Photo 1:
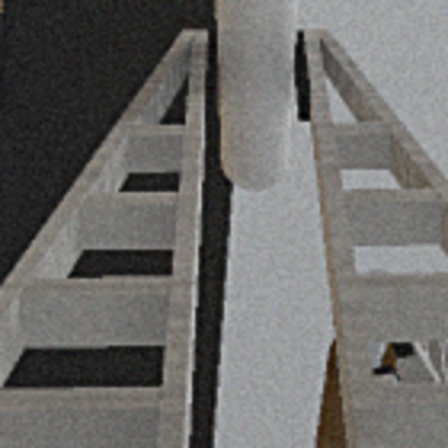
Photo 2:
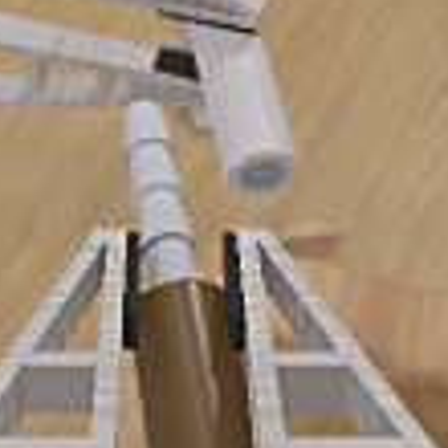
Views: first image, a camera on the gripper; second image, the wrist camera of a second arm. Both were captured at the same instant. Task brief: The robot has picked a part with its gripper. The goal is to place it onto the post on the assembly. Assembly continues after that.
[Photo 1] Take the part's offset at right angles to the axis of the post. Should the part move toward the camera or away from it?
toward

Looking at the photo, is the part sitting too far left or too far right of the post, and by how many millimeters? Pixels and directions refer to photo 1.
Too far left, 20.1 mm

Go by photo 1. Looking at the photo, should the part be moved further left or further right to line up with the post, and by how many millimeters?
Further right, 20.1 mm
